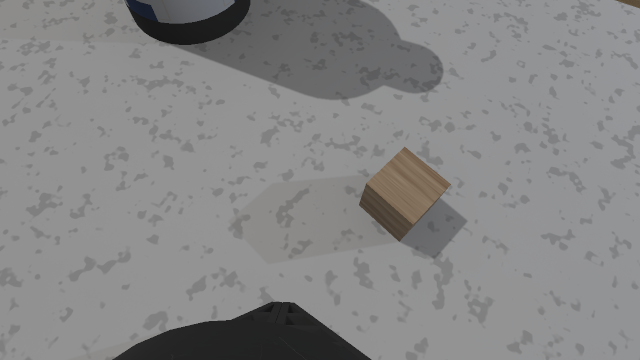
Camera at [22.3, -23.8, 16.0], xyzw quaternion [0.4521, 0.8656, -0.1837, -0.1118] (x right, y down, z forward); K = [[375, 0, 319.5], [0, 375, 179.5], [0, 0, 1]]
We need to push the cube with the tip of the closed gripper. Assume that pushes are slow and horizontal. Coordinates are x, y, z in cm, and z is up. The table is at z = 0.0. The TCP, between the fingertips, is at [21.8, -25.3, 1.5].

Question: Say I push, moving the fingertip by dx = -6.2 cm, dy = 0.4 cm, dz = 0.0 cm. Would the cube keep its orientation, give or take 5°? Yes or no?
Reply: No

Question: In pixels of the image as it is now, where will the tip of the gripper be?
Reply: [378, 191]
